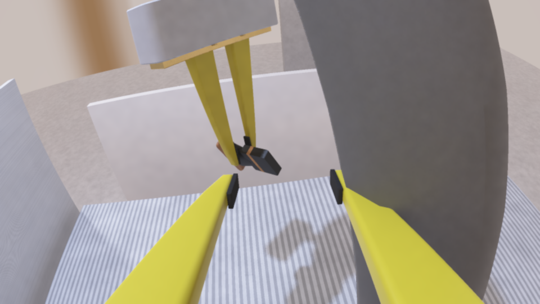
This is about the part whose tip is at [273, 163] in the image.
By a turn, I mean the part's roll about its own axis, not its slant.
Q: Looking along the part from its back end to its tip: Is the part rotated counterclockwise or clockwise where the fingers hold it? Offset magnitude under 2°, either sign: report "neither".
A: clockwise
